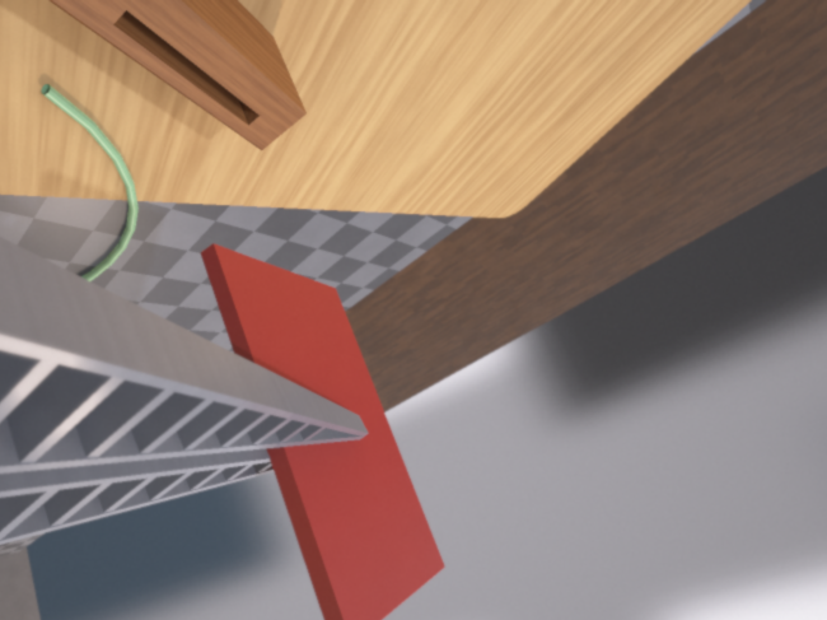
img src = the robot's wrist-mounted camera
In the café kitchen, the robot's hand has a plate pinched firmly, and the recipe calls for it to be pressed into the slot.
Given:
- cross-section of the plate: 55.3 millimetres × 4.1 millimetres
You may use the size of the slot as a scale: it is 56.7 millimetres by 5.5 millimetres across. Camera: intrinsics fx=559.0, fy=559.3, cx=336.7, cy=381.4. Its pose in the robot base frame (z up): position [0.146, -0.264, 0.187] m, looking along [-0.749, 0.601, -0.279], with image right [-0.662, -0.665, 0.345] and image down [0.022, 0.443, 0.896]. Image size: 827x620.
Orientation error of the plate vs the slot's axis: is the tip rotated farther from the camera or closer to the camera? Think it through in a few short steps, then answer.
If it were straight, the plate would be seen about 61° from end-on
It's seen about 65° from end-on
Its tail end leans 65 - 61 = 4° farther from the camera, so its tip points closer to the camera
Answer: closer
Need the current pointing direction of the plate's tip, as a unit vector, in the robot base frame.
[0.04, -0.04, -1.00]
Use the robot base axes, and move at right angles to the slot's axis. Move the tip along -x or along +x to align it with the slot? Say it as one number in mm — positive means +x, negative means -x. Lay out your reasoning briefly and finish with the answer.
Move right ≈ -2.3 mm, along [-0.66, -0.75, 0.00]
Move farther from the camera ≈ 4.0 mm, along [-0.75, 0.66, 0.00]
x: -2.3 × -0.66 + 4.0 × -0.75 = -1.5 mm
Answer: -1.5
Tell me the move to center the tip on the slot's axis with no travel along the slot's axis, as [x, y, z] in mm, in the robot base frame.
[-1.5, 4.4, 0.0]
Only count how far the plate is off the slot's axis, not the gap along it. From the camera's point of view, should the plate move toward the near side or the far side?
Toward the far side.
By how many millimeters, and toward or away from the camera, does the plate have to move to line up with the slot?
4.0 mm away from the camera.
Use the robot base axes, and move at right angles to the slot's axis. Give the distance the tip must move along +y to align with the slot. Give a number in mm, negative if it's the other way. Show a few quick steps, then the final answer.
Move right ≈ -2.3 mm, along [-0.66, -0.75, 0.00]
Move farther from the camera ≈ 4.0 mm, along [-0.75, 0.66, 0.00]
y: -2.3 × -0.75 + 4.0 × 0.66 = 4.4 mm
Answer: 4.4
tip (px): (278, 272)
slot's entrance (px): (196, 76)
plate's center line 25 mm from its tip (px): (310, 358)
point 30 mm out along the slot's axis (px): (224, 152)
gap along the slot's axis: 74.8 mm
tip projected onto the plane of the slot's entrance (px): (199, 63)
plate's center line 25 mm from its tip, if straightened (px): (309, 356)
